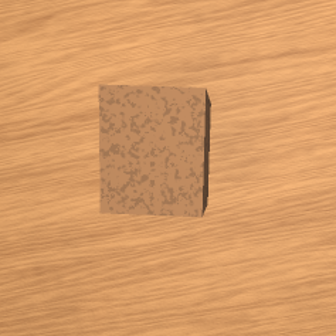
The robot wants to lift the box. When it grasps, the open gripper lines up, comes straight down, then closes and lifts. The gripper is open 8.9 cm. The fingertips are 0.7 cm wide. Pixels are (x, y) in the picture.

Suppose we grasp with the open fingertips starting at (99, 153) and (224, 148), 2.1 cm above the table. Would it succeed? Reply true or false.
true
